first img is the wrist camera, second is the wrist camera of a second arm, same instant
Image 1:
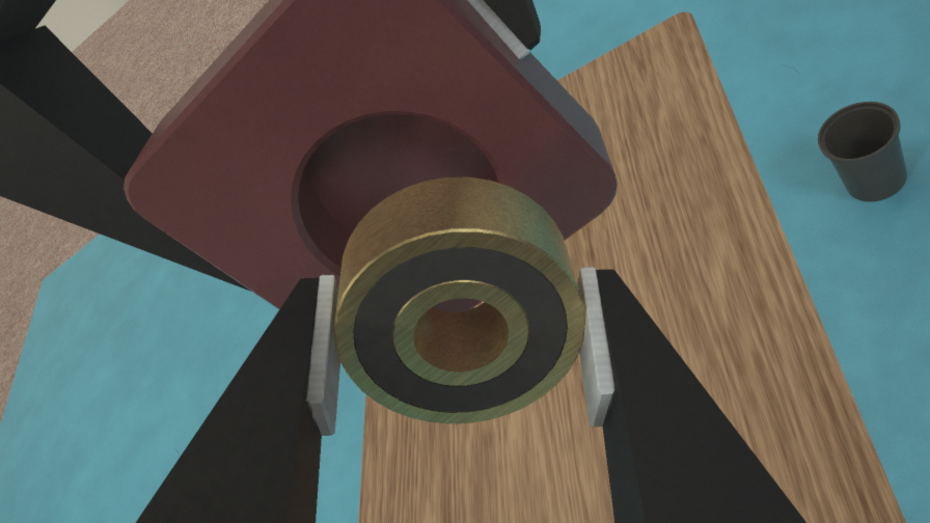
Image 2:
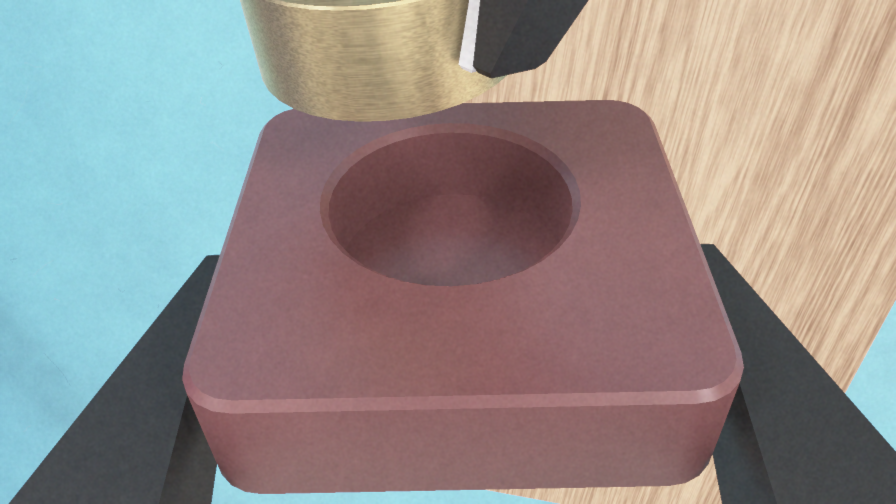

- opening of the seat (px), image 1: (400, 209)
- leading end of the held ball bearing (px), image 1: (455, 277)
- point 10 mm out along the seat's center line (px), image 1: (398, 241)
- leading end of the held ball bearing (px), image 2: (391, 48)
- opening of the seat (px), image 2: (450, 194)
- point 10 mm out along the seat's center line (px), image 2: (448, 139)
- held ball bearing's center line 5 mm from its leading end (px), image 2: (387, 15)
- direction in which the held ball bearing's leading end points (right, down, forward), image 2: [0.08, 0.73, 0.68]
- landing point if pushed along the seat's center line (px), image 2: (402, 171)
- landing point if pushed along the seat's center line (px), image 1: (454, 206)
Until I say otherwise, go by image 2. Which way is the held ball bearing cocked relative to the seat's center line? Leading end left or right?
right
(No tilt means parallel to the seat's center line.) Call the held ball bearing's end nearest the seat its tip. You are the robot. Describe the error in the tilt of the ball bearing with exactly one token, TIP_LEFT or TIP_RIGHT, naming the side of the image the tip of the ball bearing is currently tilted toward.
TIP_RIGHT
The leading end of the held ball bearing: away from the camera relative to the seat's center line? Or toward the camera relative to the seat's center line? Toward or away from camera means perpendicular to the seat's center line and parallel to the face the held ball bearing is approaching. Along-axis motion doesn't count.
away
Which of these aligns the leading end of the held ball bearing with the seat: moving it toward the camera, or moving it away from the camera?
toward
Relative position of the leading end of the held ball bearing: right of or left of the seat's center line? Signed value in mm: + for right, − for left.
-7.2
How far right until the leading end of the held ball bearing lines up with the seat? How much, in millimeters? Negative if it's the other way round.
+7.2
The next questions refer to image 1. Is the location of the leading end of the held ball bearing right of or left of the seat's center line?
right
